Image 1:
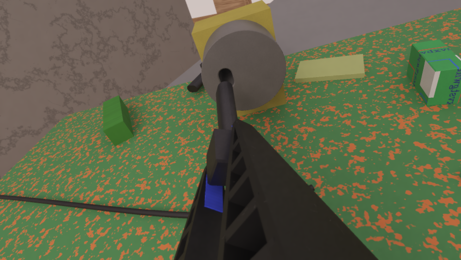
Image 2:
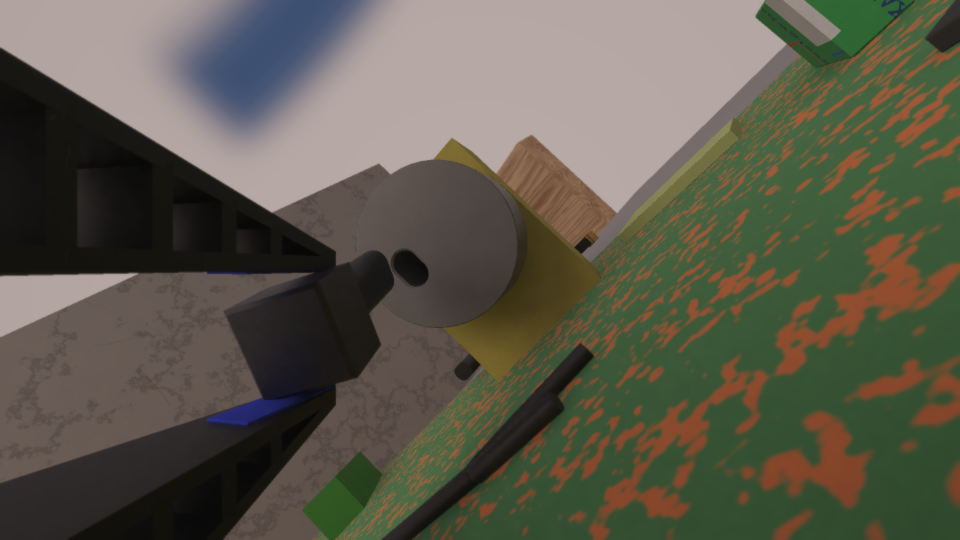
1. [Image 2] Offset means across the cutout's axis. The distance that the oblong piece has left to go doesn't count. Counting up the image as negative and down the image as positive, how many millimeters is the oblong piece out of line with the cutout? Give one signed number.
-1.5 mm

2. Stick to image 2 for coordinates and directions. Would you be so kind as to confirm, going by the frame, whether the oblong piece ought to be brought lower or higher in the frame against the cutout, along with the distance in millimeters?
Lower, 1.5 mm

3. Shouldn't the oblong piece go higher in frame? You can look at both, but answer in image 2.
No

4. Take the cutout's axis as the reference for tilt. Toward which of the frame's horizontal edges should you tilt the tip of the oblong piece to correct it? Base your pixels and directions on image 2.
Toward the bottom edge

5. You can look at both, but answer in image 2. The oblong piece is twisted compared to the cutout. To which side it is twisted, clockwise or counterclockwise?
Clockwise

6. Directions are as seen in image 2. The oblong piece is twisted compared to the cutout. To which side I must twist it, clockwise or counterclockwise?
Counterclockwise

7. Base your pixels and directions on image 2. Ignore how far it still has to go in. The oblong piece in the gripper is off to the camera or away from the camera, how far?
Away from the camera, 2.9 mm.

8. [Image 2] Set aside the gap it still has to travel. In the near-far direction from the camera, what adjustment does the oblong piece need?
Move it nearer the camera.

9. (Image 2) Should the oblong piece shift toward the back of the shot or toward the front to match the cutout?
Toward the front

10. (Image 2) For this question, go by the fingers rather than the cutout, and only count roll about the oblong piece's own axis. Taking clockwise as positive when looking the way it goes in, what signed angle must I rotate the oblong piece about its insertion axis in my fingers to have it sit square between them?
17°

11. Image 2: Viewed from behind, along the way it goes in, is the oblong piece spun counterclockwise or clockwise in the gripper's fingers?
counterclockwise

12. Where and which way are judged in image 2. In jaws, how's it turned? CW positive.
-17°

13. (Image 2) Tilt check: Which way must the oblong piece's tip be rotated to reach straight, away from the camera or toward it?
The tip must be rotated 6° toward the camera.
